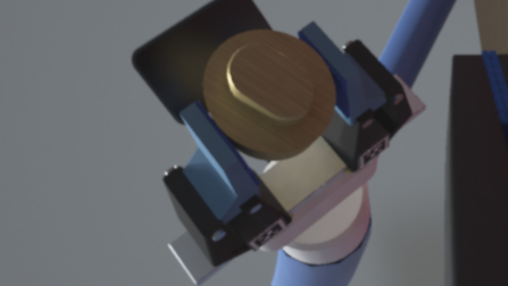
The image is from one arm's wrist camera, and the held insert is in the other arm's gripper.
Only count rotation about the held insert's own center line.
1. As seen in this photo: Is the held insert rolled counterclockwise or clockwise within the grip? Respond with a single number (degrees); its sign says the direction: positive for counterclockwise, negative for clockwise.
20
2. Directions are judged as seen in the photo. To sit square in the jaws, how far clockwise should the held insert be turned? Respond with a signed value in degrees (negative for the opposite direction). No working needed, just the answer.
20
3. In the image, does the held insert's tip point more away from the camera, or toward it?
Toward
